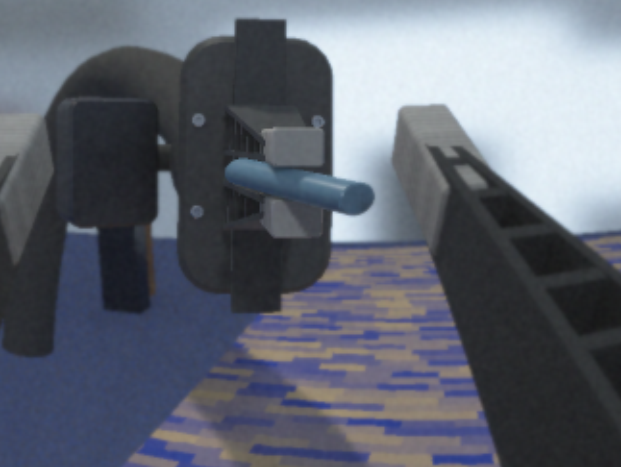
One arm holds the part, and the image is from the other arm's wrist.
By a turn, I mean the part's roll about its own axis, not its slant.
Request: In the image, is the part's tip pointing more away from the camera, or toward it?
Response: toward
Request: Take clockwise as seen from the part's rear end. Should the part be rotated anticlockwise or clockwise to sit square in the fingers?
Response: anticlockwise
